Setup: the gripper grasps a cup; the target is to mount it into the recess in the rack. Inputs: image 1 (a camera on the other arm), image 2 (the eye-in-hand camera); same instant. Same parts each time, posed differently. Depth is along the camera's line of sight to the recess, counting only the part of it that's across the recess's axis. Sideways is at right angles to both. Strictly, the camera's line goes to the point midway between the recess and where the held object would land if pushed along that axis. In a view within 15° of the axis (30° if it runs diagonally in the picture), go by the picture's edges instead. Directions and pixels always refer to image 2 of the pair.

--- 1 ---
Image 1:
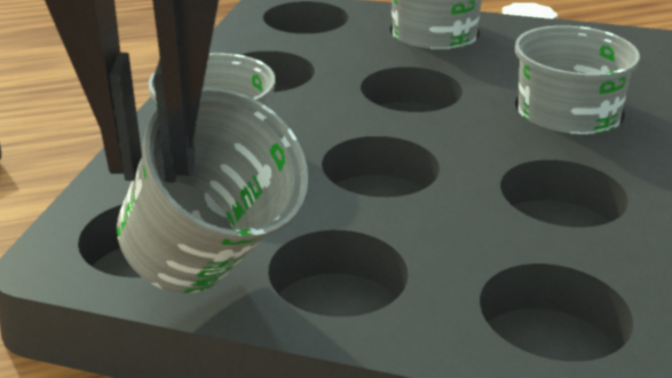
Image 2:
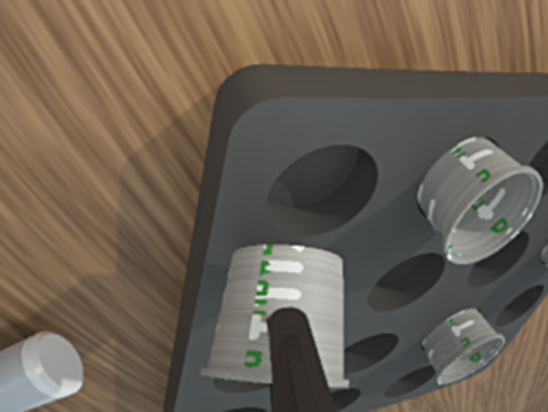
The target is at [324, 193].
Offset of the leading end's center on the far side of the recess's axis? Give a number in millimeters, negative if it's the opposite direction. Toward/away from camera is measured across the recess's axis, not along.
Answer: 6.6
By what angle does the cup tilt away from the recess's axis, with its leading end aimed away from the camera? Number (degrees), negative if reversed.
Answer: -19
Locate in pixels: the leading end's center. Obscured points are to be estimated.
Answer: [287, 260]
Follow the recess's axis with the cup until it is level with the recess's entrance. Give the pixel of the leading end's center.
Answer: [276, 233]

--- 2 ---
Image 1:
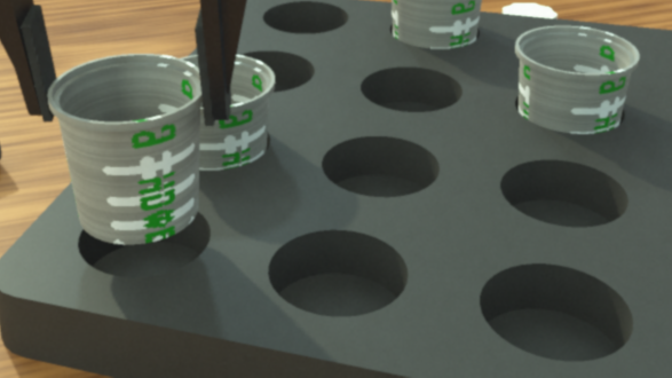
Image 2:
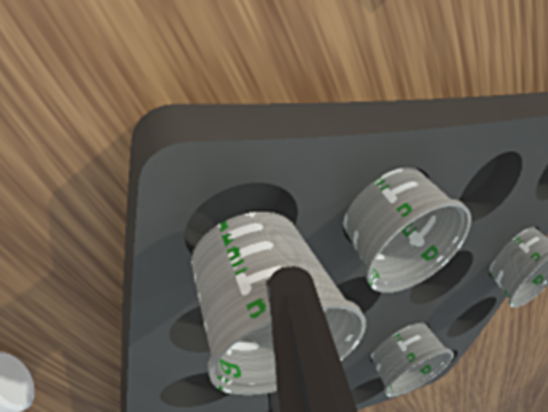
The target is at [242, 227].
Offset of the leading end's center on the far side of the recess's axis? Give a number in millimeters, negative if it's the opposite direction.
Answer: -0.8
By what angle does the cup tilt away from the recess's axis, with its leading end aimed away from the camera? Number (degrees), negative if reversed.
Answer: 0
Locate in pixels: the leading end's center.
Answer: [245, 252]
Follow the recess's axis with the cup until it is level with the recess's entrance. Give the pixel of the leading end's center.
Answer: [235, 228]
